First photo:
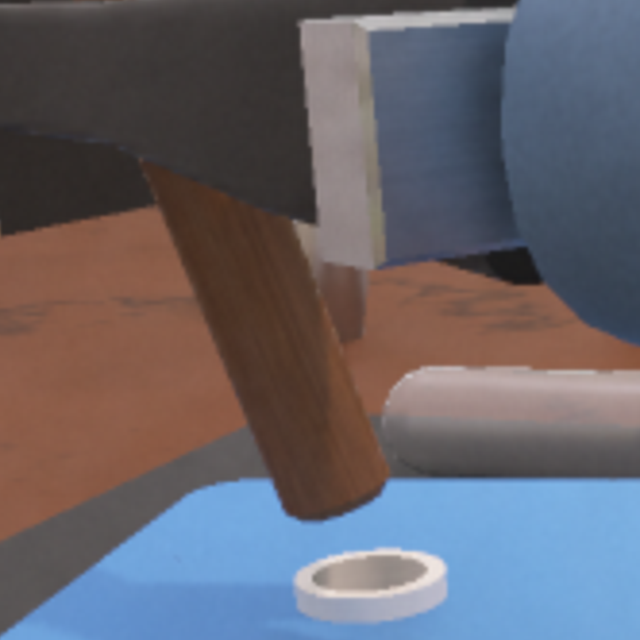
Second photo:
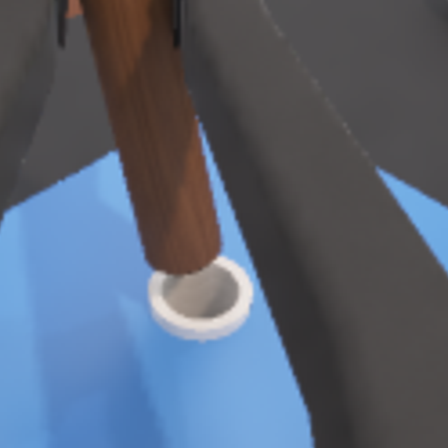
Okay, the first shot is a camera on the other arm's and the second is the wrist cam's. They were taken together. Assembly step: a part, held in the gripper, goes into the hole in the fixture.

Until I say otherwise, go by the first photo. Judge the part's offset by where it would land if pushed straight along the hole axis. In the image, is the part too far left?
Yes

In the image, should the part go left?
No

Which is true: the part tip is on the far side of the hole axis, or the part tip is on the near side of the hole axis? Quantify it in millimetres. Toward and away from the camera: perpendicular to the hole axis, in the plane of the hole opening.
near side, 1.8 mm

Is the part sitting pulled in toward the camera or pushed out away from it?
Pulled in toward the camera, 1.8 mm.

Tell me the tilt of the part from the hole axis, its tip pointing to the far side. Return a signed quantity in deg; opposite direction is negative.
-3

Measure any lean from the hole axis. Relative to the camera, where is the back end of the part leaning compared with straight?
Away from the camera

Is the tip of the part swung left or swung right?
It's swung right.

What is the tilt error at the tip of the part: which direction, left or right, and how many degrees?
Right, 16°
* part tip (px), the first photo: (342, 505)
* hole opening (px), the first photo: (370, 573)
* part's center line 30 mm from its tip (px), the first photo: (243, 257)
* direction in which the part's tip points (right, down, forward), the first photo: [0.32, 0.89, 0.33]
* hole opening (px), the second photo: (200, 289)
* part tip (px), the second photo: (185, 256)
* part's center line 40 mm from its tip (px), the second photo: (136, 44)
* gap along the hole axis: 9.1 mm
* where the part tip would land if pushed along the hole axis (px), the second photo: (183, 291)
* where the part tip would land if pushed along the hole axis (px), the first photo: (349, 579)
